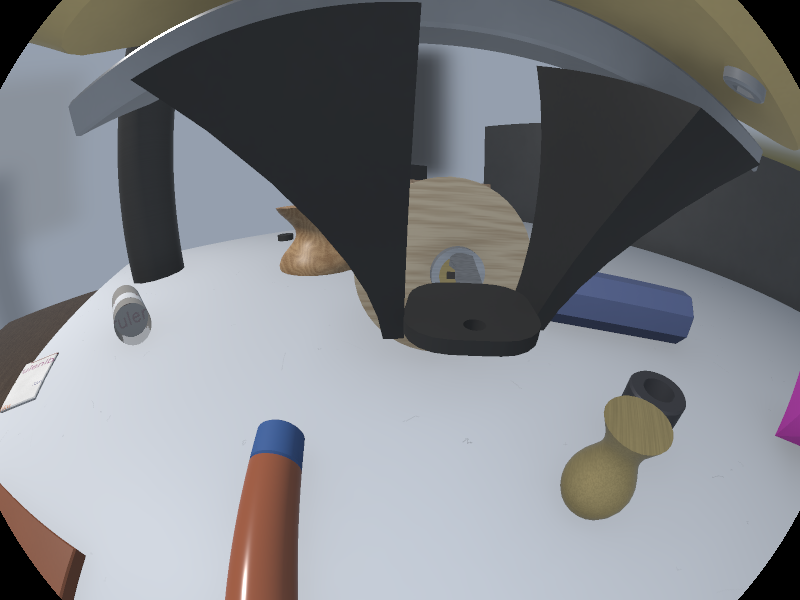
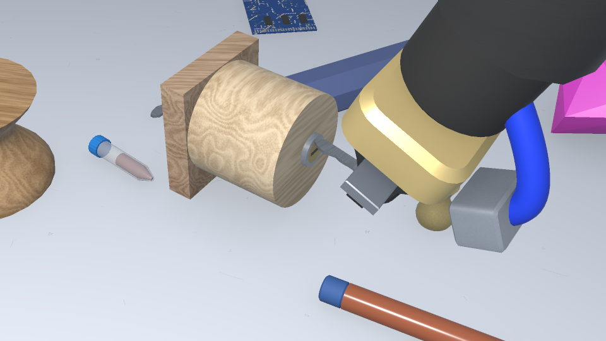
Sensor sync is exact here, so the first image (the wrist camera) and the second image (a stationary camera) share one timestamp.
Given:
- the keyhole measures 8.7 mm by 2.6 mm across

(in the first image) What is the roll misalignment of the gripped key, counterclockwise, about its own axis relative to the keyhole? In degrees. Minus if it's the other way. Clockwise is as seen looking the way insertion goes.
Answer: 1
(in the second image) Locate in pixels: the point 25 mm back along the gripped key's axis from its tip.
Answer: (351, 164)
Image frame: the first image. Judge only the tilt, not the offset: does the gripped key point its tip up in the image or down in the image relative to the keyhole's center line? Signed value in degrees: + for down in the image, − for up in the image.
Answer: -2
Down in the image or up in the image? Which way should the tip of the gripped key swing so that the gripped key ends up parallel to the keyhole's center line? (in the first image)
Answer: Down
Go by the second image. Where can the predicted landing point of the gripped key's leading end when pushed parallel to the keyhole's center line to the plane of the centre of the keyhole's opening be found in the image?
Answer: (315, 141)
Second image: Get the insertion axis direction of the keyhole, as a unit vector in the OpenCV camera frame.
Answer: [-0.85, -0.38, 0.38]
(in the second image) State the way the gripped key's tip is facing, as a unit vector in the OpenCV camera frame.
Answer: [-0.73, -0.50, 0.47]
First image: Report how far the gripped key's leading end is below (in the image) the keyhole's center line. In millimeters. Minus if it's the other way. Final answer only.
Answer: -7.1
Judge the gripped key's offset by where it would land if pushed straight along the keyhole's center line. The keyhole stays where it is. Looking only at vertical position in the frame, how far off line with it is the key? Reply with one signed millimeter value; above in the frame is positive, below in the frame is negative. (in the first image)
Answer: +7.1 mm
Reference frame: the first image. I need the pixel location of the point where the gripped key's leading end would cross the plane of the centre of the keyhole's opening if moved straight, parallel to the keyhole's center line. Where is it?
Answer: (459, 255)
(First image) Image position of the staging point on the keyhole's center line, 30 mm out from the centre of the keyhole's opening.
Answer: (485, 310)
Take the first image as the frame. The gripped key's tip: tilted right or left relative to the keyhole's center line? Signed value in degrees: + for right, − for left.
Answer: 11
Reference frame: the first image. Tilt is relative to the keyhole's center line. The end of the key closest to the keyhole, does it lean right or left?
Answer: It leans right.
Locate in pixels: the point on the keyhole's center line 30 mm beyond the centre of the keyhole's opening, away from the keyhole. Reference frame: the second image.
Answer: (362, 171)
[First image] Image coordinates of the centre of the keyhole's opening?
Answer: (458, 275)
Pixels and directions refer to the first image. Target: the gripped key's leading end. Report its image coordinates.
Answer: (460, 255)
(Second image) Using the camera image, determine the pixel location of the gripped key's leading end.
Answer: (316, 141)
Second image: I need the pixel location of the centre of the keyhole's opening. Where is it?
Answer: (314, 151)
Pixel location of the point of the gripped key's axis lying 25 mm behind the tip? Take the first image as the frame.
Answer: (464, 280)
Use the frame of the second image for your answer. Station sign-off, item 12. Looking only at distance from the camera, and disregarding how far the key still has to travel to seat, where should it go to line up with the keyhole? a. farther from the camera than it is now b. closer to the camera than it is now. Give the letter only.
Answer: a
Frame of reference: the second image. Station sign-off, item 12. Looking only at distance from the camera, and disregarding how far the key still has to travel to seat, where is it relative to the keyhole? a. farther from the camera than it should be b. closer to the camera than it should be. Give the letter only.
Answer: b
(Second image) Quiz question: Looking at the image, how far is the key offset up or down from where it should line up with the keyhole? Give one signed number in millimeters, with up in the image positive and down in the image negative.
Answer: +5.1 mm
